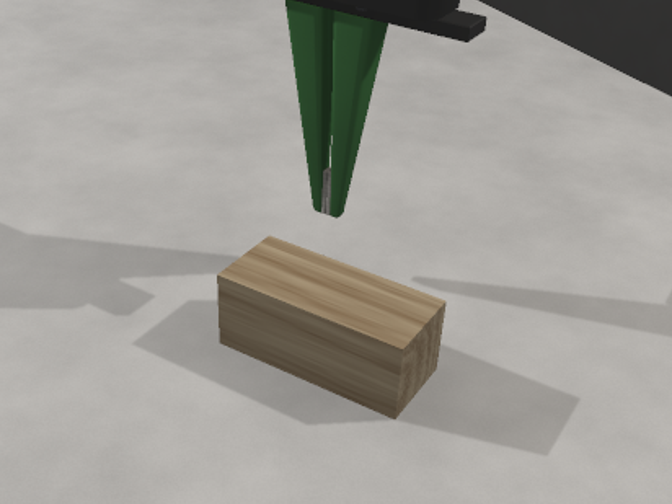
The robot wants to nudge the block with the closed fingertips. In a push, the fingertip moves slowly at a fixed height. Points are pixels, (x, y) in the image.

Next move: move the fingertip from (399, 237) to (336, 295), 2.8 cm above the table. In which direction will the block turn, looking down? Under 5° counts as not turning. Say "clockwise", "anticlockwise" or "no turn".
no turn
